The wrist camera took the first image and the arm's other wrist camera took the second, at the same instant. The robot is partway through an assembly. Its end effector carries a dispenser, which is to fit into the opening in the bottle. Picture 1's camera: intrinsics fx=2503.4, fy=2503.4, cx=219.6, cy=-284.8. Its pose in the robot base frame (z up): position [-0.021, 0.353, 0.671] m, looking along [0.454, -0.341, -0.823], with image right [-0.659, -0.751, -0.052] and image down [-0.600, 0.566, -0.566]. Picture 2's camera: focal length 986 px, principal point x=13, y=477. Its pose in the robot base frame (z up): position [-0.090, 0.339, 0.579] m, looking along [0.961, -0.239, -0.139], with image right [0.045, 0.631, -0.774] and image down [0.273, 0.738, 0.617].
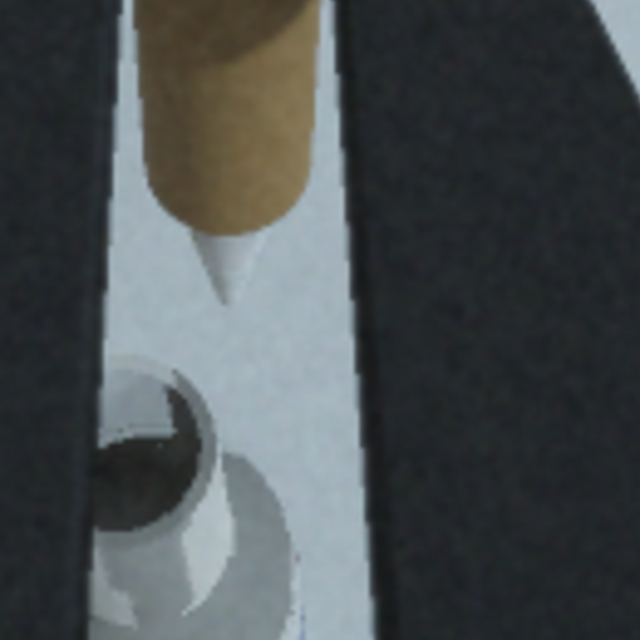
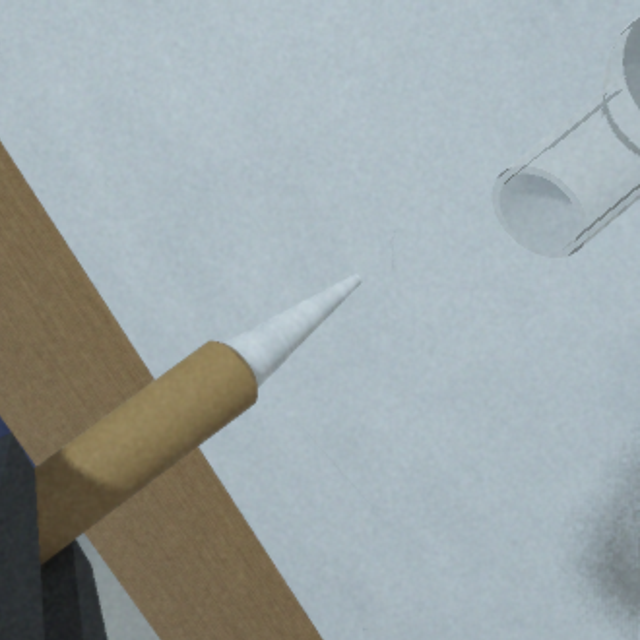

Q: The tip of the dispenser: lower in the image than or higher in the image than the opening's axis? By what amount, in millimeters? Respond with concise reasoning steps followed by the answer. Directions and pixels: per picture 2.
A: Tip at x=357, y=278, opening at x=537, y=212
Gap along the axis ≈ 30.2 mm
Pushed straight in, it lands at x=515, y=150
Its miss has a component of 62.4 px toward the top of the picture
Scale that way ≈ 7.15 px/mm
Offset = 62.4 / 7.15 = 8.7 mm
=> 8.7 mm higher
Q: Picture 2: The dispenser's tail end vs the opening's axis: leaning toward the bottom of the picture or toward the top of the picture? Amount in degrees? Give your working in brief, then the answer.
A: Tip at x=357, y=278
50 mm back along its center line: x=64, y=496
If it were straight, that would be at x=72, y=510
The difference has a component of 15.5 px toward the top of the picture
At about 7.89 px/mm, that's 15.5 / 7.89 = 2.0 mm
Its tail end leans asin(2.0 / 50) = 2° that way, so its tip points toward the bottom of the picture
=> 2° up
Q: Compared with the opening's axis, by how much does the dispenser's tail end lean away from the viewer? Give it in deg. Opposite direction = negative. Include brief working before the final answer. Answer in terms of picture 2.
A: If it were straight, the dispenser would be seen about 60° from end-on
It's seen about 59° from end-on
Its tail end leans 60 - 59 = 1° toward the viewer, so its tip points away from the viewer
=> -1
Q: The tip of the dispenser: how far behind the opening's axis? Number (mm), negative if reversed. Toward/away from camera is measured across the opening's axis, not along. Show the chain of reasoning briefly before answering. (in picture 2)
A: Picture 2: tip at x=357, y=278, opening at x=537, y=212
Picture 1: tip at x=228, y=295, opening at x=119, y=449
Let g be the gap along the axis, d the offset away from picture 2's camera, and s the offset downward in picture 2
s ≈ -8.7 mm
In picture 2 it looks 20.5 mm out along the axis: 0.79 g + 0.62 d + 0.02 s = 20.5
In picture 1 it looks 7.6 mm out along the axis: 0.32 g + 0.9 d - 0.28 s = 7.6
Solving: g = 30.1 mm, d = -4.9 mm
=> -4.9
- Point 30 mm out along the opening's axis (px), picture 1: x=81, y=307
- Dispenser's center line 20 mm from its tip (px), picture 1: x=227, y=174
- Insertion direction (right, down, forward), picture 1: [0.05, 0.57, 0.82]
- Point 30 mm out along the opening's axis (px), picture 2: x=386, y=338
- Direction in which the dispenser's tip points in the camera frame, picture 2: [0.80, -0.58, 0.16]
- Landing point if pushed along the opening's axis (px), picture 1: x=247, y=440
